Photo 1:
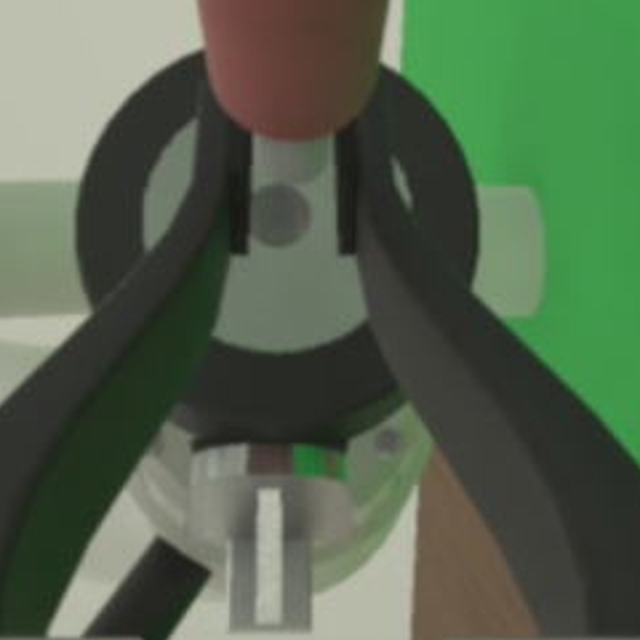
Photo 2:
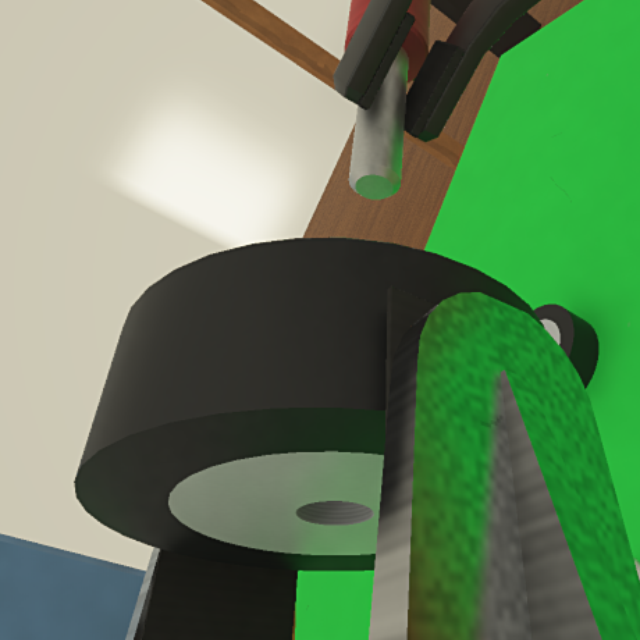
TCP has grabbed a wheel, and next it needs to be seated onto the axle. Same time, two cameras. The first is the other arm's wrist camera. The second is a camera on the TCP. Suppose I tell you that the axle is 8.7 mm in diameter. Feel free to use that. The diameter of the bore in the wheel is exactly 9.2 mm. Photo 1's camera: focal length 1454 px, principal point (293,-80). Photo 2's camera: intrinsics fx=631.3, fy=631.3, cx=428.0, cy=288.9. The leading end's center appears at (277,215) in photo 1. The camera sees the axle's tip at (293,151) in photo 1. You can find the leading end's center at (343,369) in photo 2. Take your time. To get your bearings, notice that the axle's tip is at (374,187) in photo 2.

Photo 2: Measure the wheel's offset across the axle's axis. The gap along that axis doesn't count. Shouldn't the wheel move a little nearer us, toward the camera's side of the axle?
No
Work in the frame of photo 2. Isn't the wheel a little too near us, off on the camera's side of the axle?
Yes
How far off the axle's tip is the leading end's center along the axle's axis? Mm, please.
33.5 mm
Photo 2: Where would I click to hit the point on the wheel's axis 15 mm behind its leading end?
(337,476)
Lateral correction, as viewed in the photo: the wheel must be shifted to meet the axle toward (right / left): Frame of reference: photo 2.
Right
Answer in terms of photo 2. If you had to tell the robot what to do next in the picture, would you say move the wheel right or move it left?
I'd say move it right.
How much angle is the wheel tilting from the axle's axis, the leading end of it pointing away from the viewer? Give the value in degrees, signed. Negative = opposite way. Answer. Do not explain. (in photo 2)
6
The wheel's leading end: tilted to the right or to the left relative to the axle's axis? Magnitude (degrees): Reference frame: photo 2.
Left, 2°
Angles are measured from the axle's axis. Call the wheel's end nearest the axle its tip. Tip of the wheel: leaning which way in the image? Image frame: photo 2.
Left
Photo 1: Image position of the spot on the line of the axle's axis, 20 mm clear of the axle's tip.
(293,192)
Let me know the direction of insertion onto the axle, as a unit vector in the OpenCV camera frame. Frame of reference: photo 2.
[0.03, -0.85, 0.52]
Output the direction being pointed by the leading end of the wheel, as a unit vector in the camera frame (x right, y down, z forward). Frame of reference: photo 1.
[0.01, -0.50, -0.86]
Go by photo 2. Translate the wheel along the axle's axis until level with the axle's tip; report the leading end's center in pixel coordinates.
(363,182)
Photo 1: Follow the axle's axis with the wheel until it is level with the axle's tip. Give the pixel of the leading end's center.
(274,151)
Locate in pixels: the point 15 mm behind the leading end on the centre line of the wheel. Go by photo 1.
(277,248)
